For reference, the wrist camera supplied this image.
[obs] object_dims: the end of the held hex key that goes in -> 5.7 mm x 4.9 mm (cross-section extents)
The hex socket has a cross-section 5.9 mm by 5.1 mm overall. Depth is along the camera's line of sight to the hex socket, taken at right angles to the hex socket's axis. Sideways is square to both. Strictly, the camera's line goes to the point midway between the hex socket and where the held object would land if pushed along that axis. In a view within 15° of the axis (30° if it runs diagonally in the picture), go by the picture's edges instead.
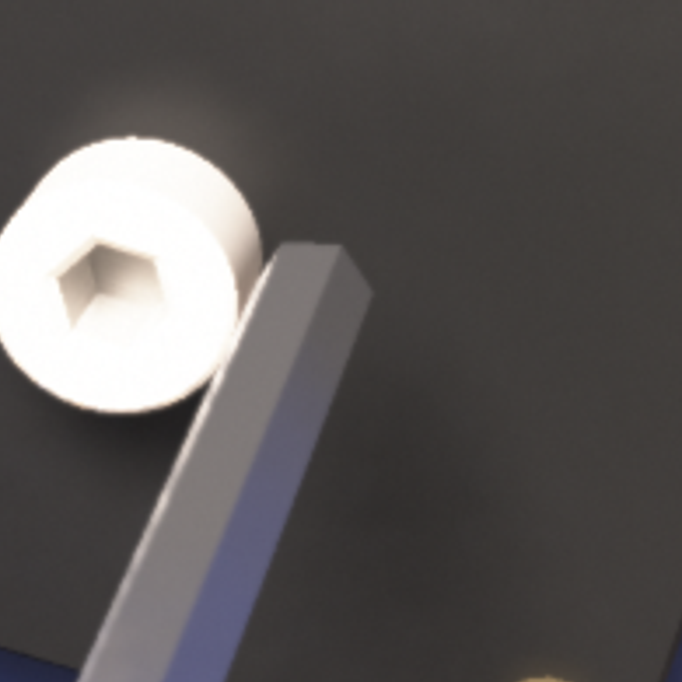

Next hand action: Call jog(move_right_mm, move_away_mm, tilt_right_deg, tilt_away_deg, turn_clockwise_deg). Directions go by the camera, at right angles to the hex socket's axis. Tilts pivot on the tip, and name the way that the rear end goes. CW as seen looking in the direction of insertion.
jog(-8.3, 9.2, -2, -8, 18)
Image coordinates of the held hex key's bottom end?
(315, 286)
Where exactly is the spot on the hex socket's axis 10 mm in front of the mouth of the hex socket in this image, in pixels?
(67, 371)
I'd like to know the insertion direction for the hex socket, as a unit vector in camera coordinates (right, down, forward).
[-0.05, -0.37, 0.93]
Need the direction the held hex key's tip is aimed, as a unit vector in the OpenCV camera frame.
[-0.01, -0.49, 0.87]
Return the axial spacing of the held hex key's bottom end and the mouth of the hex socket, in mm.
8.1
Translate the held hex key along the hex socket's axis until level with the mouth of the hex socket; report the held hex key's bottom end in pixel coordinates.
(341, 232)
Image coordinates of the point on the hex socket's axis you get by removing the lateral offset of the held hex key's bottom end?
(75, 357)
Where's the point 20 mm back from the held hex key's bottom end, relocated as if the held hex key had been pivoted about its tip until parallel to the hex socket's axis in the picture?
(242, 439)
